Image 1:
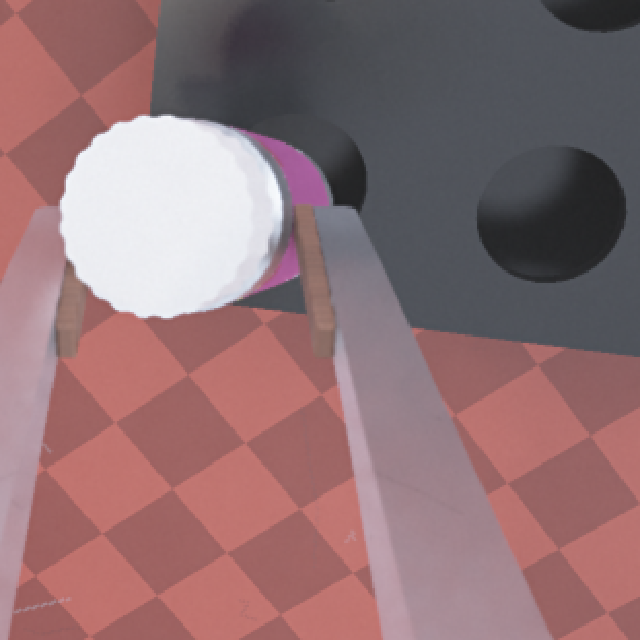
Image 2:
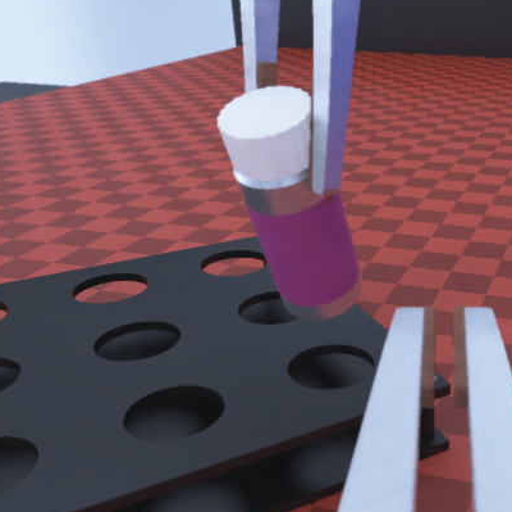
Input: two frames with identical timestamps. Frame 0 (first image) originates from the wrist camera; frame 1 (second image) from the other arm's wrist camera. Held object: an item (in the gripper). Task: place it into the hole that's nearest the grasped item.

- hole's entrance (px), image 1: (294, 183)
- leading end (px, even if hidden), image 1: (264, 211)
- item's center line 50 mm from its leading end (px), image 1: (186, 215)
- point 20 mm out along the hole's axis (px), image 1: (296, 216)
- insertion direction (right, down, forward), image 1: [0.08, -0.31, 0.95]
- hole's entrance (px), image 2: (331, 365)
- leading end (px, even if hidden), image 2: (324, 294)
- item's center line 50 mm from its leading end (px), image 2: (280, 158)
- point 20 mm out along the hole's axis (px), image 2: (328, 312)
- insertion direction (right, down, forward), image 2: [-0.02, 0.90, 0.44]
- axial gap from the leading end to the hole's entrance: 29.5 mm
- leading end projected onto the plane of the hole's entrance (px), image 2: (329, 377)
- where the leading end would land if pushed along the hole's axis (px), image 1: (266, 163)

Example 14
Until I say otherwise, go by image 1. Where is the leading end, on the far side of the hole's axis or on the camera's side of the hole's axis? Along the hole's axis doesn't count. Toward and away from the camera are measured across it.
camera's side

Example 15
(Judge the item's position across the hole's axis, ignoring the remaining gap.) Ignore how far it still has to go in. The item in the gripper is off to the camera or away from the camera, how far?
To the camera, 4.2 mm.

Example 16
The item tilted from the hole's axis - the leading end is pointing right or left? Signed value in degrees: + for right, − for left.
11

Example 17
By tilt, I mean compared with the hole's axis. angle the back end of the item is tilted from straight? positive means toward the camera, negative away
+18°

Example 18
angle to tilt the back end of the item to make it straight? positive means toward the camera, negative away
-18°

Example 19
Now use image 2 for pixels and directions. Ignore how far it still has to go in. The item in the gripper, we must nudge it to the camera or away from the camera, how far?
Away from the camera, 6.9 mm.

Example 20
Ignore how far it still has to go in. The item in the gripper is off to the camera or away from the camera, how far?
To the camera, 6.9 mm.

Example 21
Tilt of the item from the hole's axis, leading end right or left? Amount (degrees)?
right, 10°
